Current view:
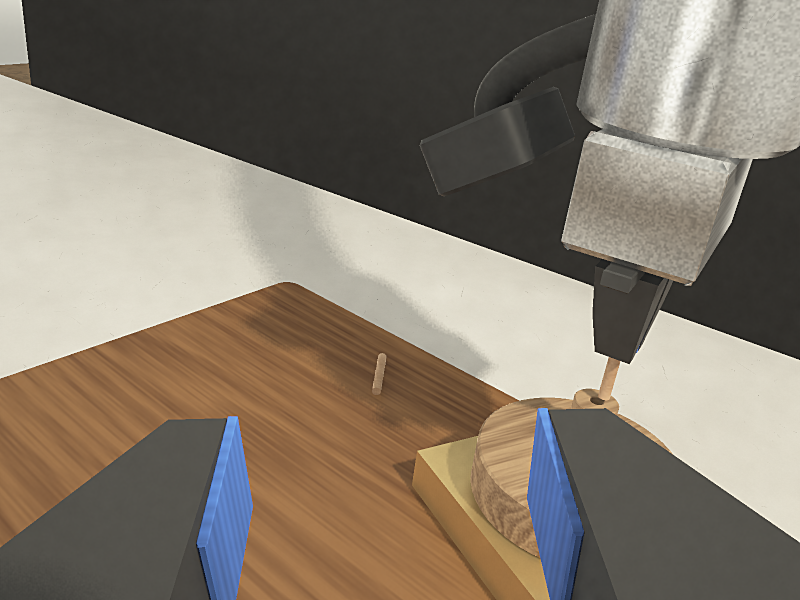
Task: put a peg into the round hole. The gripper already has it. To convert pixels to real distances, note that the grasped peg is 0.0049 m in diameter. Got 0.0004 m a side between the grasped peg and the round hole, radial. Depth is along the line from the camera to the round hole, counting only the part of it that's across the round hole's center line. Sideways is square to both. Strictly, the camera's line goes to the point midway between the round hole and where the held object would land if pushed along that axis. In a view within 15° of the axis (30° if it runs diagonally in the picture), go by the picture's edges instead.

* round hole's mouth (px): (596, 400)
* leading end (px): (603, 396)
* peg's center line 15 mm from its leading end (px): (612, 366)
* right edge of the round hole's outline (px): (603, 402)
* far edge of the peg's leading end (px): (604, 394)
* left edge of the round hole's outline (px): (590, 398)
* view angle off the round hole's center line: 59°
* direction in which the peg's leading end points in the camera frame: [-0.11, 0.89, 0.45]
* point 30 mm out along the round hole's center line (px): (614, 338)
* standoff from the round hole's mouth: 2 mm
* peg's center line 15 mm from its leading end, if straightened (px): (612, 366)
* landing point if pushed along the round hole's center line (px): (602, 401)
